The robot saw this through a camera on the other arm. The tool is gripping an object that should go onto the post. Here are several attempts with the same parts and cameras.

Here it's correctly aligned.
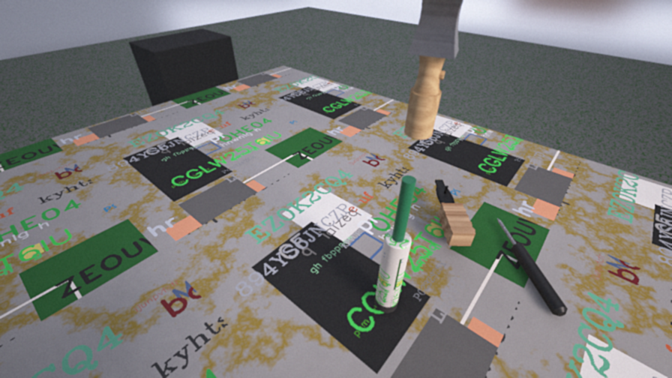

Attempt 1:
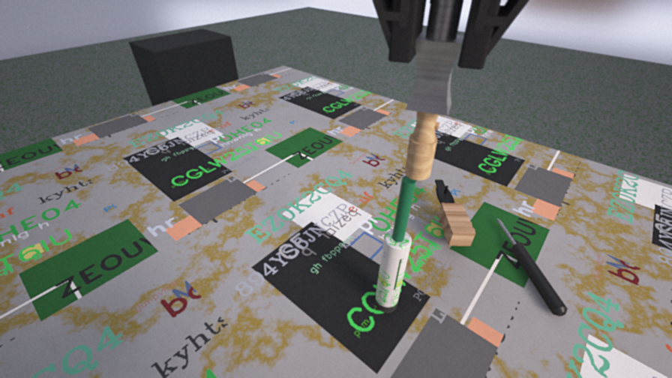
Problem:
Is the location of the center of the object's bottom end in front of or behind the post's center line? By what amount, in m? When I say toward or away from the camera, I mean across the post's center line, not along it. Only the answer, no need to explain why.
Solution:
behind, 0.0011 m

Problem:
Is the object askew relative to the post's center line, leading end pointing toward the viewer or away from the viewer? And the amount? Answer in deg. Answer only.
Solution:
toward, 0.2°
